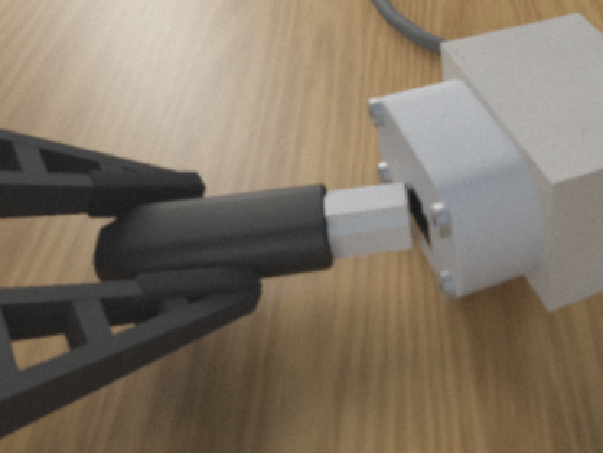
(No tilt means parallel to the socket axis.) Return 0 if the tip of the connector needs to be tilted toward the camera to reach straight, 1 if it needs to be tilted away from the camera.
1

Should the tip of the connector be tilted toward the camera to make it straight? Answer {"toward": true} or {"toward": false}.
{"toward": false}

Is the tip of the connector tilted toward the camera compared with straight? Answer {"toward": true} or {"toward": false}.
{"toward": true}

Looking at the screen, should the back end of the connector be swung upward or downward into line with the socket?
downward

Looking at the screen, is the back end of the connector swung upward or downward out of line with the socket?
upward

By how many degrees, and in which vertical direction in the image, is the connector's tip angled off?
10° down

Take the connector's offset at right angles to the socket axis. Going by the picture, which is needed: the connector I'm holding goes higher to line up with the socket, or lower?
lower

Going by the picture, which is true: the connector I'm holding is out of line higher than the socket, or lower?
higher

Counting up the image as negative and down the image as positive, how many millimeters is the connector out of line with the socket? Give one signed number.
-0.9 mm
